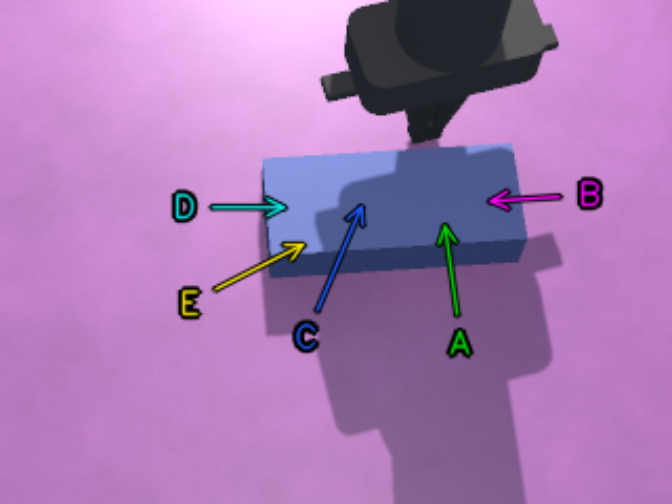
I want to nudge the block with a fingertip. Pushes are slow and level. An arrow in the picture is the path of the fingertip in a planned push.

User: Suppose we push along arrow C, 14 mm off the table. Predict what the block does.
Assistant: It slides, and turns clockwise by about 20° (seen from above).
